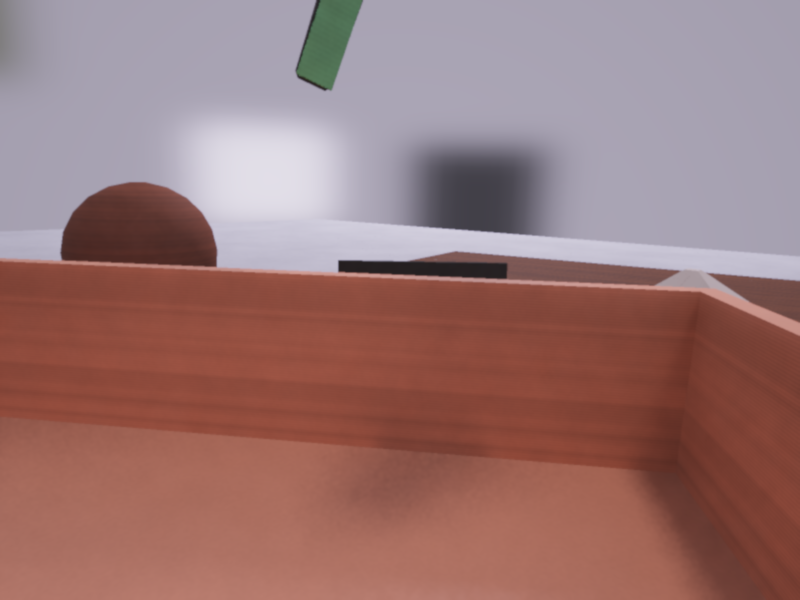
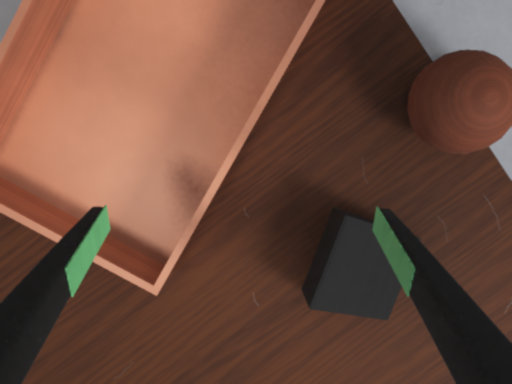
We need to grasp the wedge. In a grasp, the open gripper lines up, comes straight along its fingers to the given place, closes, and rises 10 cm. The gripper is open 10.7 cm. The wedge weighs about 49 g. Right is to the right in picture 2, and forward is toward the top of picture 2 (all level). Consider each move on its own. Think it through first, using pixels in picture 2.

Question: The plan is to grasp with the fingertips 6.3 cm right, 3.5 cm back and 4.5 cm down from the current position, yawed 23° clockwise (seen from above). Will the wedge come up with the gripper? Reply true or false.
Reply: Open fingertips: (270, 228) and (453, 306)
Their height above the table: 3.9 cm
Way in: clear.
Between the pads: nothing. They close 0.7 cm short of it.
Answer: false

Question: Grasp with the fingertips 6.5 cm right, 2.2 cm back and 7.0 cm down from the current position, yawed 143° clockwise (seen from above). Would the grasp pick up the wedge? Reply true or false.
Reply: Open fingertips: (280, 287) and (430, 179)
Their height above the table: 1.4 cm
Way in: clear.
The fingers overlap it by 2.0 cm from their tips.
They meet a corner or a slope.
That's too steep for friction to hold.
Answer: false
